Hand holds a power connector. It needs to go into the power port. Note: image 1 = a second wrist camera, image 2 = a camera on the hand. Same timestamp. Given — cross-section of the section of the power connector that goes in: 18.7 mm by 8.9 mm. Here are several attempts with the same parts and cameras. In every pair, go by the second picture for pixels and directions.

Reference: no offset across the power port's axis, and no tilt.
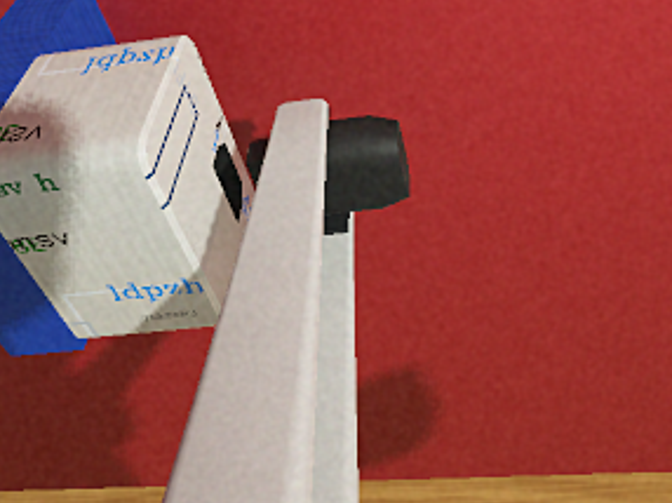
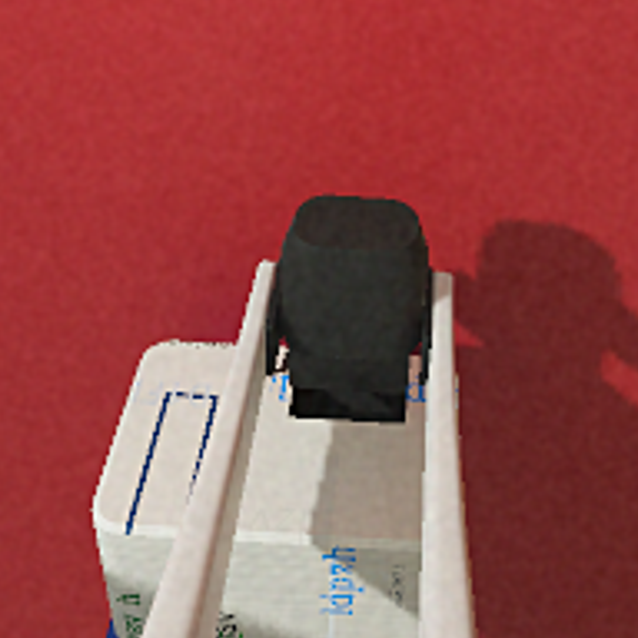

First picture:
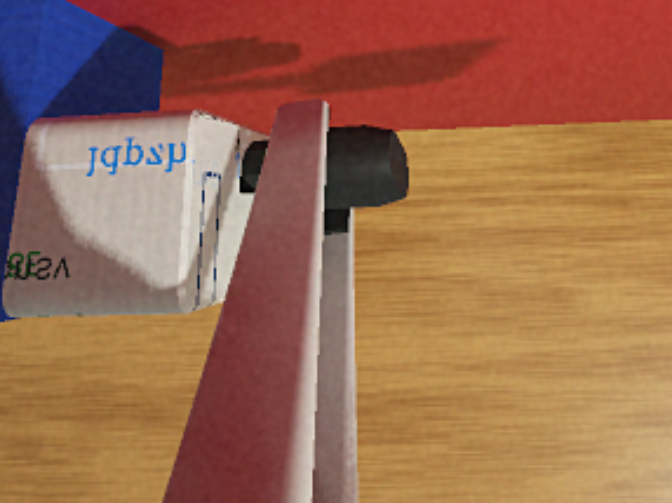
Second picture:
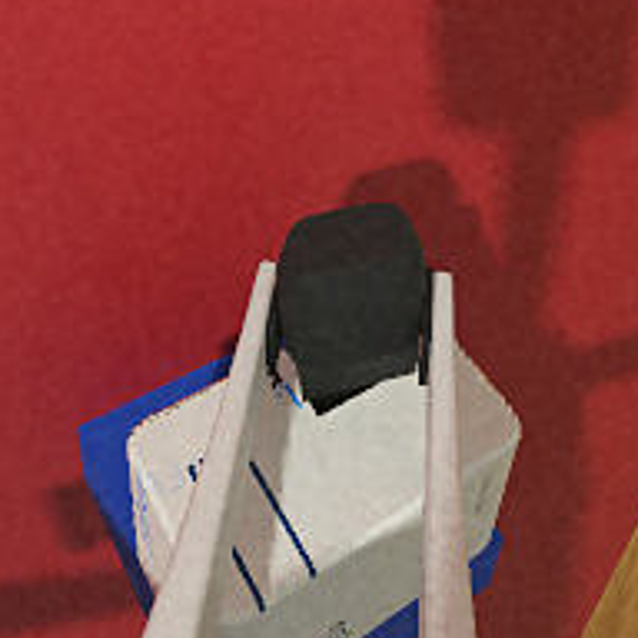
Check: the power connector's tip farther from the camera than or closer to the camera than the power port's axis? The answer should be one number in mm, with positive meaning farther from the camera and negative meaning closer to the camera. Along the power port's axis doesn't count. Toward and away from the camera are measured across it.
0
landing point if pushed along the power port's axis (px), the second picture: (354, 368)

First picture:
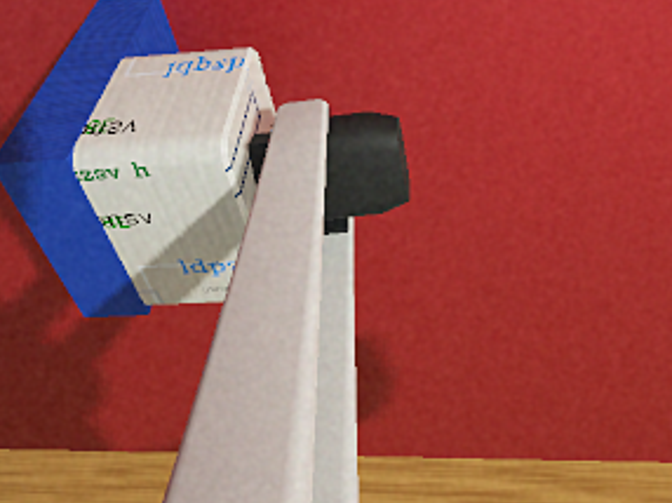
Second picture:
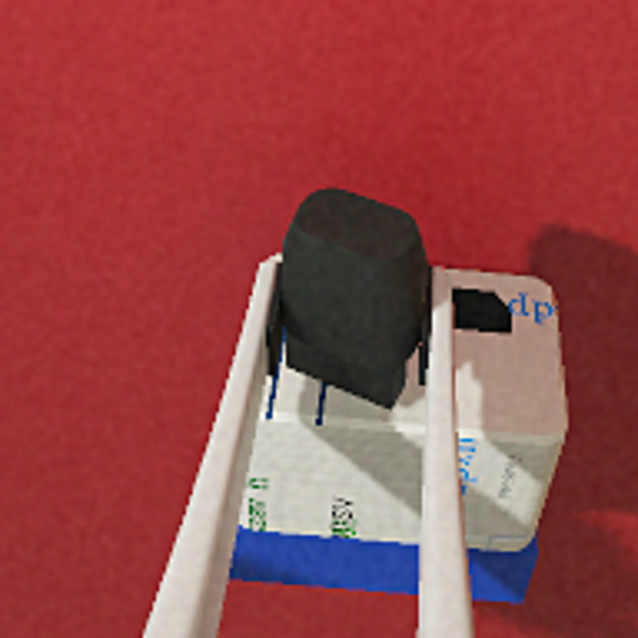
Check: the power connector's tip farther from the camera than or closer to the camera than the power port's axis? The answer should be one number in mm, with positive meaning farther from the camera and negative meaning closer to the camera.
-17
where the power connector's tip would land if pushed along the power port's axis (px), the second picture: (349, 375)
